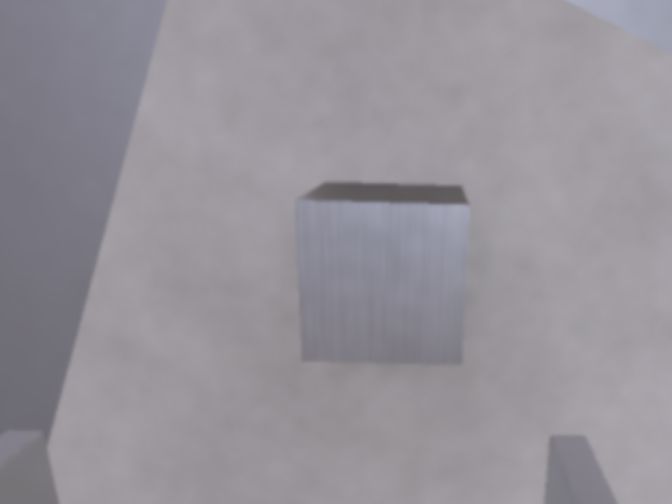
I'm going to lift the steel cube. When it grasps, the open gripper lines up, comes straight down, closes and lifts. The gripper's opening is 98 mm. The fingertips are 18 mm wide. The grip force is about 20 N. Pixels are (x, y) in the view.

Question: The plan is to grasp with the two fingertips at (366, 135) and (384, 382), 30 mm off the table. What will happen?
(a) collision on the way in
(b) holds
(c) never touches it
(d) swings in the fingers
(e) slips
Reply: b
